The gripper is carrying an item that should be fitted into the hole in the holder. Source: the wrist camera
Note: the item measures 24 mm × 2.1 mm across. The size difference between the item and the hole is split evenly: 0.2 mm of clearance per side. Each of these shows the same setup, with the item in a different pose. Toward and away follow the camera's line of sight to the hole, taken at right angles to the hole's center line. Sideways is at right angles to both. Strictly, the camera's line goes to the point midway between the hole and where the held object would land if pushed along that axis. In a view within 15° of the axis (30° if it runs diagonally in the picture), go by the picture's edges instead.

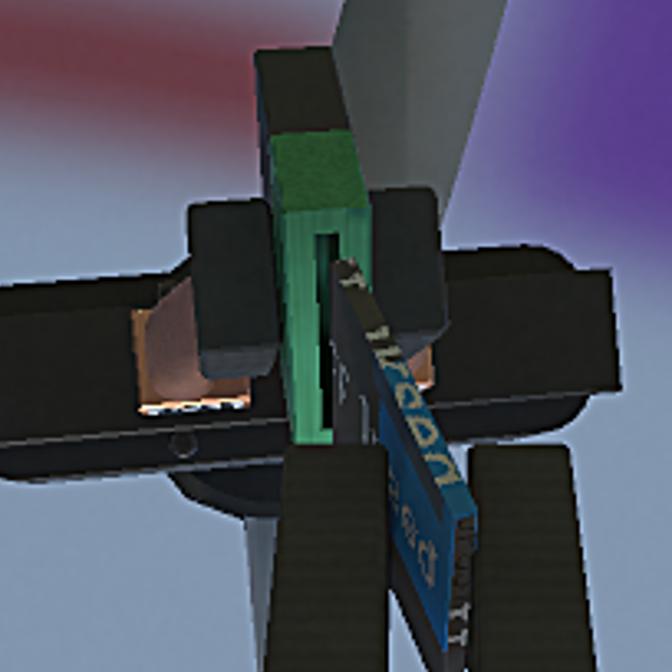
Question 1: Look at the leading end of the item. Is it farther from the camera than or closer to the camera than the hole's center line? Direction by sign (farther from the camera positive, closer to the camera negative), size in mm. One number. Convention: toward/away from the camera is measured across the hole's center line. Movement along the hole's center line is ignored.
-6.4

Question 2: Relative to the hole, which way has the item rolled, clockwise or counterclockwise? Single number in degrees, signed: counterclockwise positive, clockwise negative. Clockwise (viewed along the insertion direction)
0.0

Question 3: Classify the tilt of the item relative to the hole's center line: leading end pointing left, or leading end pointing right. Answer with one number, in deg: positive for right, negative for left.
-9.6
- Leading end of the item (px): [342, 359]
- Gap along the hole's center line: 12.4 mm

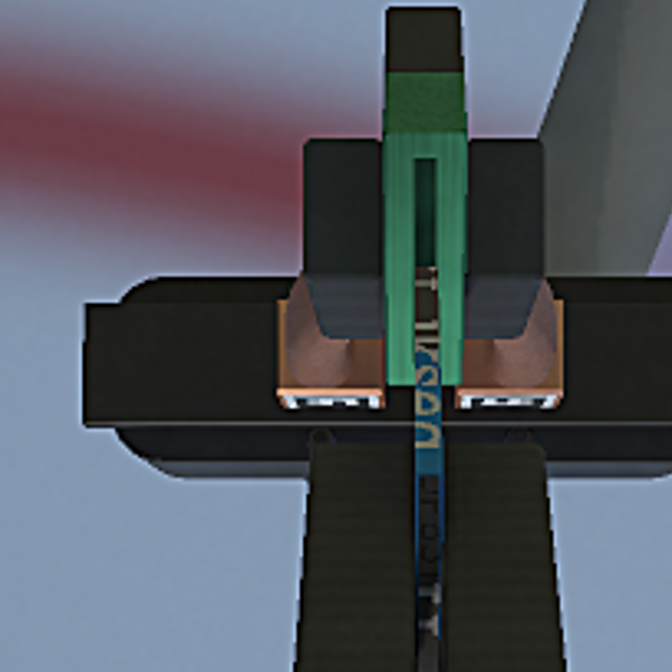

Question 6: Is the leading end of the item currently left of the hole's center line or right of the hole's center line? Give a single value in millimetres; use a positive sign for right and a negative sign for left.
0.0

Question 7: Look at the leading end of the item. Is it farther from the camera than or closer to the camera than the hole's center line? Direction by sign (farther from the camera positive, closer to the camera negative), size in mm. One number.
0.0

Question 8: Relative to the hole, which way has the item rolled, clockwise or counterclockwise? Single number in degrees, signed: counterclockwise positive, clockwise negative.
0.0

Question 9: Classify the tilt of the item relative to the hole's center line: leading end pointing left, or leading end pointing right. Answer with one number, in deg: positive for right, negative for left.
0.0
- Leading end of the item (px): [426, 376]
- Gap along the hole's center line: 21.4 mm

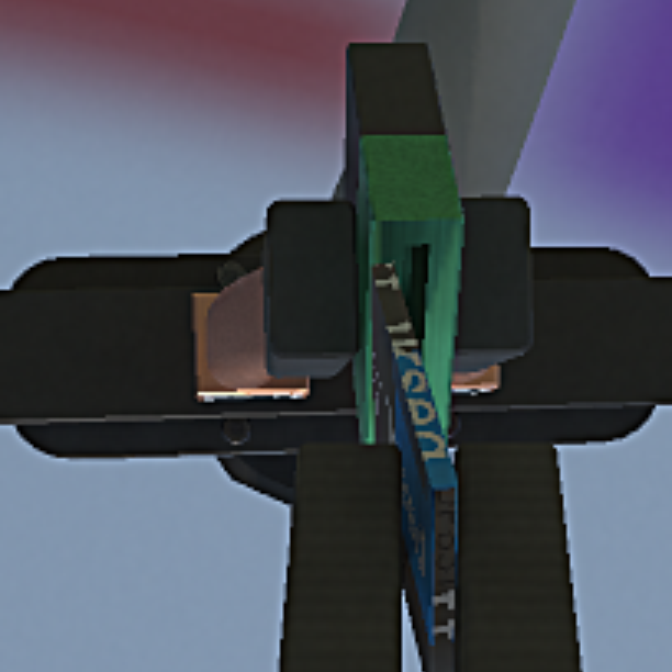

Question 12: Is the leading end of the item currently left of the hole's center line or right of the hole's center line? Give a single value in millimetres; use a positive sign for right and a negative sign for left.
-2.9

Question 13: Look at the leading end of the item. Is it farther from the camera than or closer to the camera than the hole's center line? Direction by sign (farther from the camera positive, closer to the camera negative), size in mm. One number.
-0.9

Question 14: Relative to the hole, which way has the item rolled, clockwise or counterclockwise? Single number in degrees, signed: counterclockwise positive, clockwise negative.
2.1

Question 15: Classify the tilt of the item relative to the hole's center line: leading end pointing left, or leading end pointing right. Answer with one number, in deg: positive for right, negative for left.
-4.4
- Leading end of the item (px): [383, 371]
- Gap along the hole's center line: 3.7 mm

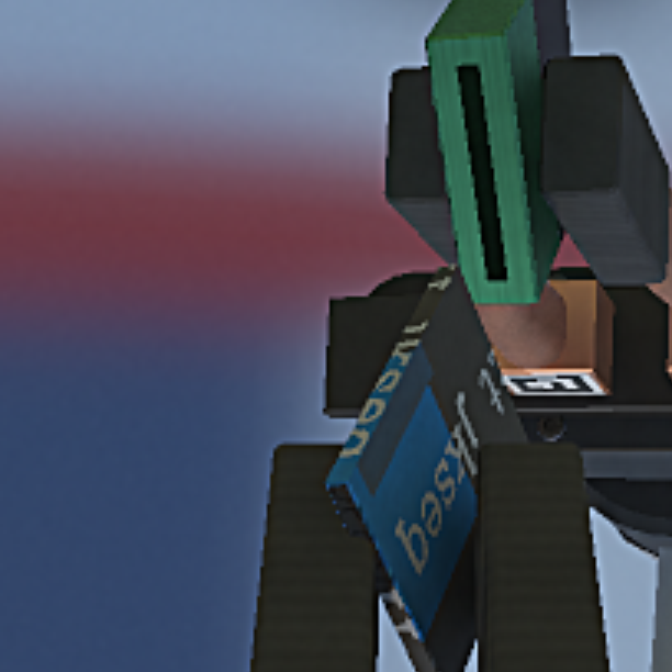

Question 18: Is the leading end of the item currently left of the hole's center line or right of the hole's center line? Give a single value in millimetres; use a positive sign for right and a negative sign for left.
8.9

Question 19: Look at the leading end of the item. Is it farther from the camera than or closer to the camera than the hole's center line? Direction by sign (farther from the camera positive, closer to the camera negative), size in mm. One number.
4.0

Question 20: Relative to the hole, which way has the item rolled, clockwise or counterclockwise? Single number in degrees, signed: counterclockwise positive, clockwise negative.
10.8

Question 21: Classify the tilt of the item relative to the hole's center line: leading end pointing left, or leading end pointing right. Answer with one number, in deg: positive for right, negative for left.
0.7
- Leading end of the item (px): [491, 372]
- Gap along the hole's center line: 28.0 mm

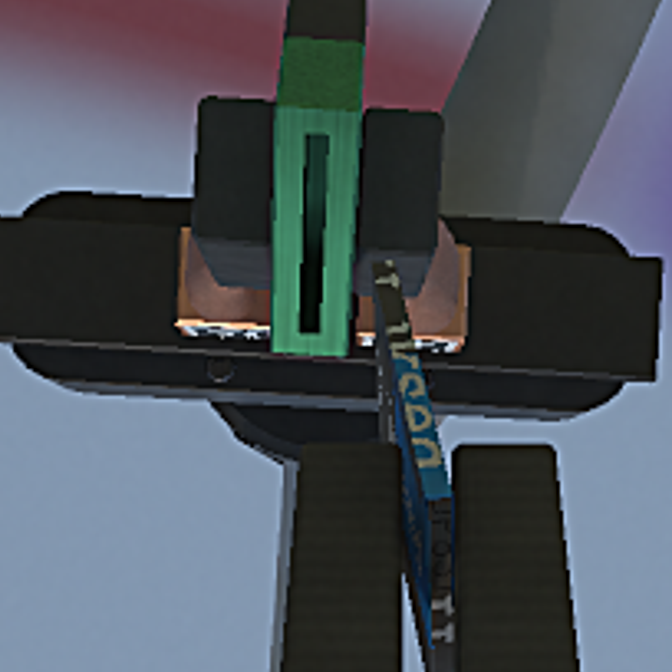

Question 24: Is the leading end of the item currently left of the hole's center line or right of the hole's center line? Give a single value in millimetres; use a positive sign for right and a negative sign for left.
8.0

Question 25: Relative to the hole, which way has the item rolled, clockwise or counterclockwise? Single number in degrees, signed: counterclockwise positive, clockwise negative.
5.6

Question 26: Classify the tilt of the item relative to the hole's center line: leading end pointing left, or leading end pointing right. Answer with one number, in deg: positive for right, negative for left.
-8.8
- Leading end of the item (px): [387, 366]
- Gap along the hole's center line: 21.8 mm

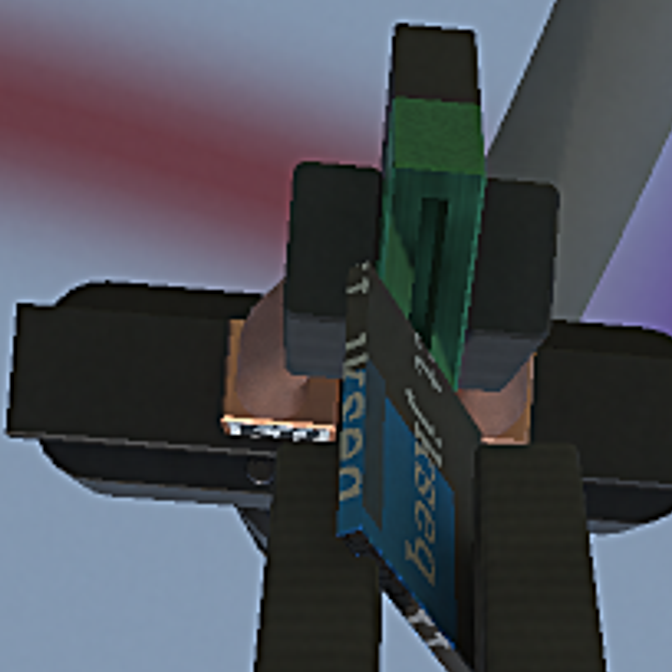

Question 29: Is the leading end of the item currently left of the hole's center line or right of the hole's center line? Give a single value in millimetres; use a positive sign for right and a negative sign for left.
-0.3

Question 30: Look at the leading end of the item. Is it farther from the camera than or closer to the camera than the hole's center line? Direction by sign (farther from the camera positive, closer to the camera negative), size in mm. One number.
2.6

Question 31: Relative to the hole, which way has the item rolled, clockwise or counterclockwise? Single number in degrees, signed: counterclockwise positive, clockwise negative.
32.1

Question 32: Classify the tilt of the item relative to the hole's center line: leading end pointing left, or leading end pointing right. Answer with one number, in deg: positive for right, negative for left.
0.3
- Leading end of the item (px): [418, 354]
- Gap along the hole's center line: 2.8 mm

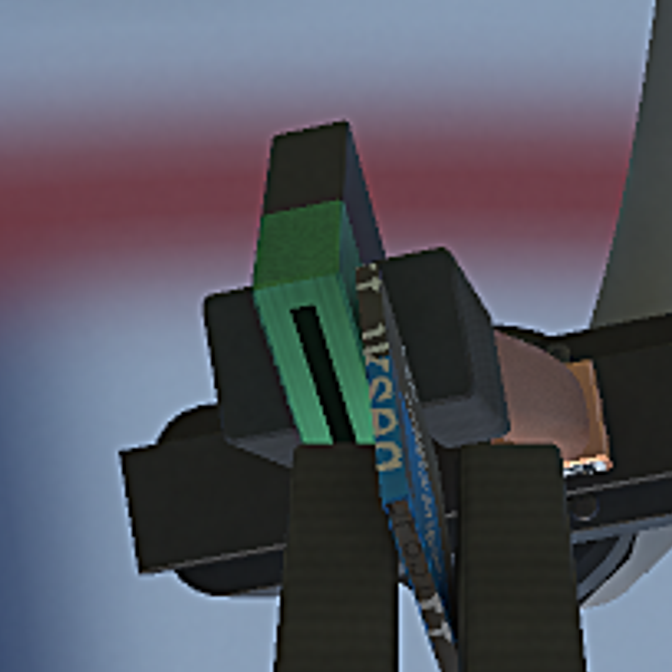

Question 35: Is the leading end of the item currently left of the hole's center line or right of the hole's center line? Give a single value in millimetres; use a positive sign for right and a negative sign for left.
5.8

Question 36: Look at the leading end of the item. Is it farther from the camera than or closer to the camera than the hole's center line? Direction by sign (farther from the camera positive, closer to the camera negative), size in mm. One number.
-6.5

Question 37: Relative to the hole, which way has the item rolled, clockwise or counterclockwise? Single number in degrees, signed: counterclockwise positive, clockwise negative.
0.5

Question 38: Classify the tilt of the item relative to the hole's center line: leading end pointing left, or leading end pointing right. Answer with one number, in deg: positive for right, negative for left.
-5.3
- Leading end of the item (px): [397, 366]
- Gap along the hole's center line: 1.5 mm

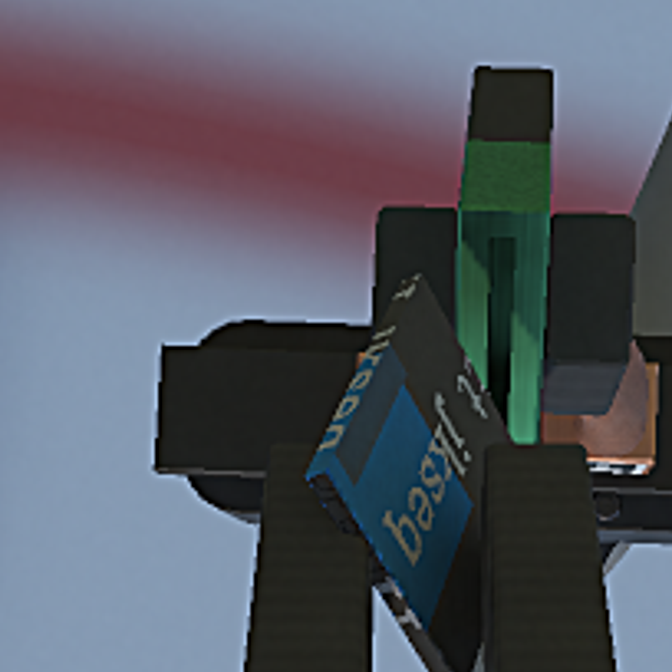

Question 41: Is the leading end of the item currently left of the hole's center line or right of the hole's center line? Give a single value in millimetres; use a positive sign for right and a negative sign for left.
-2.4

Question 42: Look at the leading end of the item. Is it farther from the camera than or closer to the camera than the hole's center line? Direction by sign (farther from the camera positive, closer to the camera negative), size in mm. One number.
0.3

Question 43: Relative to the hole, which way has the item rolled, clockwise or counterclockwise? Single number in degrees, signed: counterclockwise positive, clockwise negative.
28.4

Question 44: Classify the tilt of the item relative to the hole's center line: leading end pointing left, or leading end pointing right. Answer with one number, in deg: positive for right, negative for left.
9.4
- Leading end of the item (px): [471, 381]
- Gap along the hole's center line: 5.7 mm
